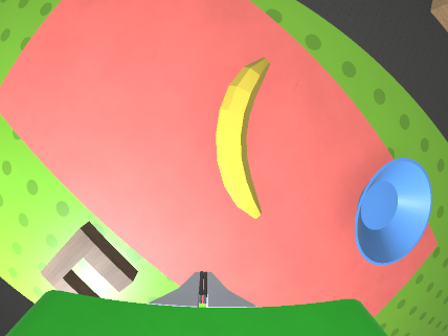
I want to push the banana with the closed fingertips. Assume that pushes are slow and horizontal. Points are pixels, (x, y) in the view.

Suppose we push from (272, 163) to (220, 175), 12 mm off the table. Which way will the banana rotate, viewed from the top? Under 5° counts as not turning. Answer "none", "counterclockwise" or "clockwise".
clockwise
